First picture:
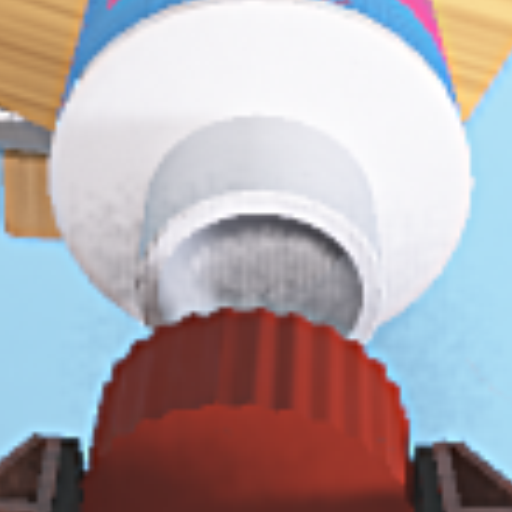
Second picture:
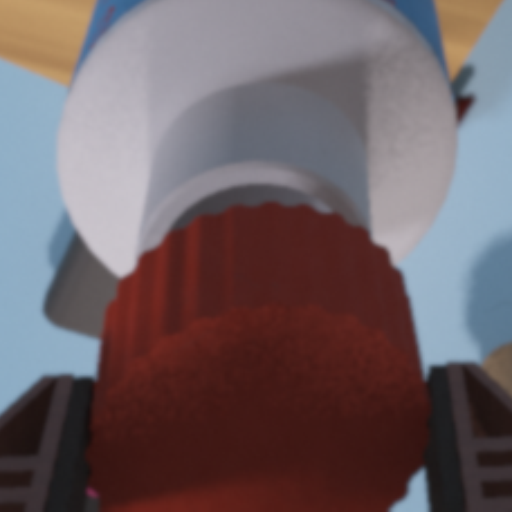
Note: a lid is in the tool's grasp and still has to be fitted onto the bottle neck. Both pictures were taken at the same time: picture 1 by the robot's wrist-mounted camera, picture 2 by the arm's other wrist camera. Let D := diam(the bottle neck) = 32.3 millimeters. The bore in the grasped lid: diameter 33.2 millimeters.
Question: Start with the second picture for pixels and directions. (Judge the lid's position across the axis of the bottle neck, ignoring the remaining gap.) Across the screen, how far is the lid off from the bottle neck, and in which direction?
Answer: 0.9 mm to the right
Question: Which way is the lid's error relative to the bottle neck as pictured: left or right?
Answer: Right
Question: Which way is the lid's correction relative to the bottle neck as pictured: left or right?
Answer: Left
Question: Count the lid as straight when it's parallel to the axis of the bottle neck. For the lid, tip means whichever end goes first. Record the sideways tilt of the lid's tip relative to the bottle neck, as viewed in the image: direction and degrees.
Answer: Left, 3°
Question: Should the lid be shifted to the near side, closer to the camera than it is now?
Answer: No
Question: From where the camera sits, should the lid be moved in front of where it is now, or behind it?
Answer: behind
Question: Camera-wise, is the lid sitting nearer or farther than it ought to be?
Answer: nearer
